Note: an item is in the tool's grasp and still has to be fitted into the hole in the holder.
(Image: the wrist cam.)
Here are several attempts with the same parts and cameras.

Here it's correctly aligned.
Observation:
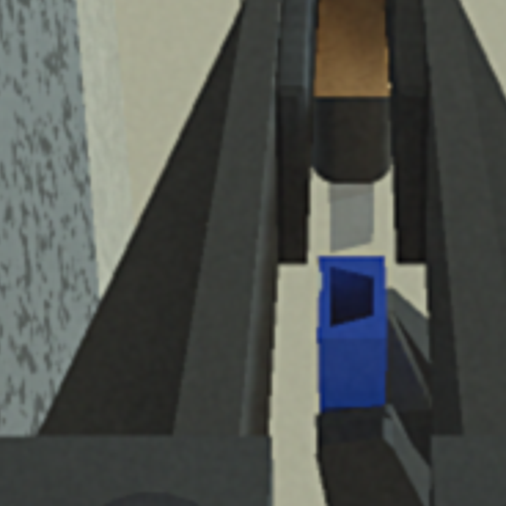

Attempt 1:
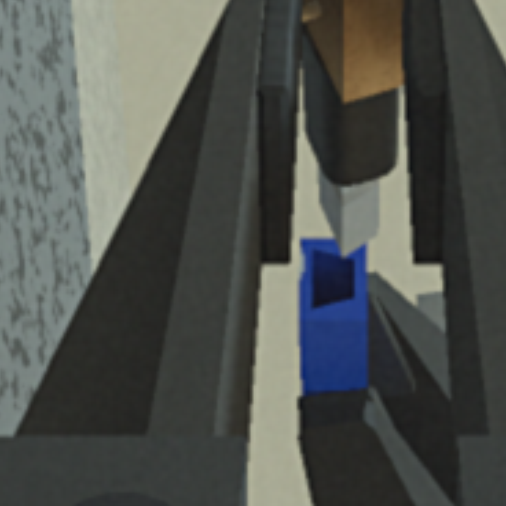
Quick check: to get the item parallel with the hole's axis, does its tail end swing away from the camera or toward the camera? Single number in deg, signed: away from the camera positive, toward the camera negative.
0.0
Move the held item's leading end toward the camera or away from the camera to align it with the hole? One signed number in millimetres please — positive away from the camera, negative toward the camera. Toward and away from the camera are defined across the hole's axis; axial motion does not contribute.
1.4
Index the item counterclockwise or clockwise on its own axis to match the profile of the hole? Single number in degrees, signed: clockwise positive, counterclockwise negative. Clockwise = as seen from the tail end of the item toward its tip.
20.3
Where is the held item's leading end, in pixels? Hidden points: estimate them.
[350, 224]
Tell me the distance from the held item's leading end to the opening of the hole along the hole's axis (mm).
11.9 mm

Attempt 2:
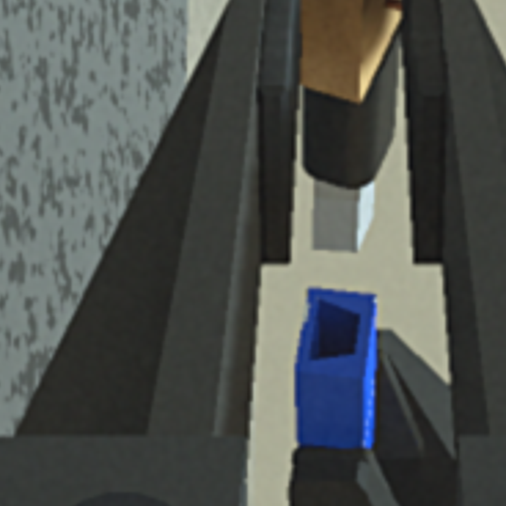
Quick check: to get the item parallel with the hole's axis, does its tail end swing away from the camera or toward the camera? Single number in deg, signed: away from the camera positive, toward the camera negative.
0.3
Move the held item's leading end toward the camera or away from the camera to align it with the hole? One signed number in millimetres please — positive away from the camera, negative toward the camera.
-4.7
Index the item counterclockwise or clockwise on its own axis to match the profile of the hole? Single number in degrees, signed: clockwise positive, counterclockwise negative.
-12.9
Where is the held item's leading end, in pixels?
[344, 229]
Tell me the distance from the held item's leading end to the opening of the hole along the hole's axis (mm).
10.8 mm

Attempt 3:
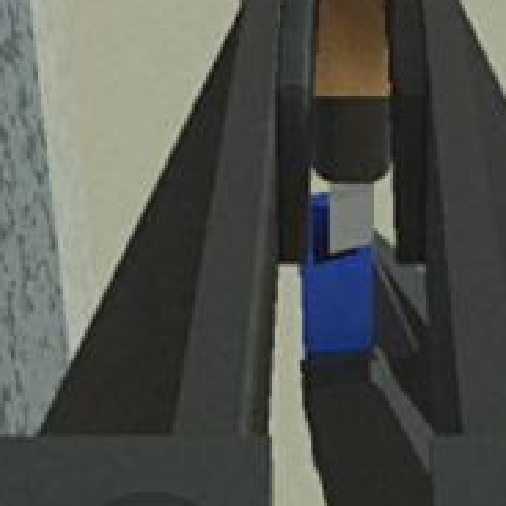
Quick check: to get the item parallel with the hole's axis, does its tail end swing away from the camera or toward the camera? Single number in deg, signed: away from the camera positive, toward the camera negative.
0.0
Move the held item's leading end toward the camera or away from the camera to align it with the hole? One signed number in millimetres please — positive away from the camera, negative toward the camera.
1.4
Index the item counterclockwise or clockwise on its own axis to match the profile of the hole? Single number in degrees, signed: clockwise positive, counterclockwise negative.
-2.4
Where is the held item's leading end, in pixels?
[351, 224]
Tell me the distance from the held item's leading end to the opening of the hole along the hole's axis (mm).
3.7 mm

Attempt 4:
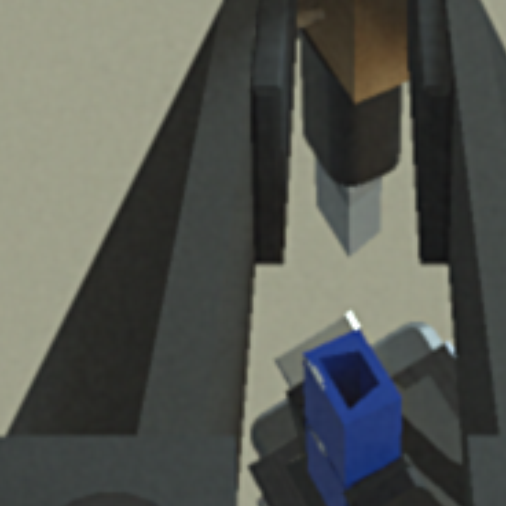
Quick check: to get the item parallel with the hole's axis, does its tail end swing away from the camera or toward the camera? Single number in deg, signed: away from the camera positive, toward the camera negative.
-0.1
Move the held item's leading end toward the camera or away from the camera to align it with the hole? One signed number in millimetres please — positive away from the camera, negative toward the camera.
-0.1
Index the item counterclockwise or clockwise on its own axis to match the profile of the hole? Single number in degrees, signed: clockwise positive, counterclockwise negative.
0.0
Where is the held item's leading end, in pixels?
[351, 224]
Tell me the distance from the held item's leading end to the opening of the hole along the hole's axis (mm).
29.1 mm
